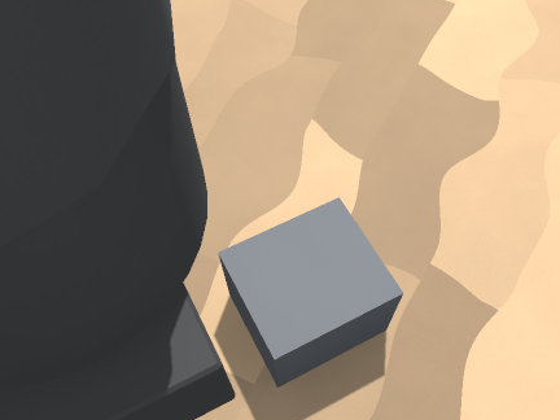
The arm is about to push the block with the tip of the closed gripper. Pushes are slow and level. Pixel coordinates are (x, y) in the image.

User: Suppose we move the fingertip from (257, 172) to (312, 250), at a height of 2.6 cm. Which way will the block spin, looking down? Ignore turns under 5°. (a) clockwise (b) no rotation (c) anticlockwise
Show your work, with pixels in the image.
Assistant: In the image, it goes mostly down.
The center of mass is at (307, 294). Projected to the push's height, it's at (308, 284).
The push's line passes right of the center of mass.
Pushing down, right of the center of mass, turns it clockwise.
Answer: a
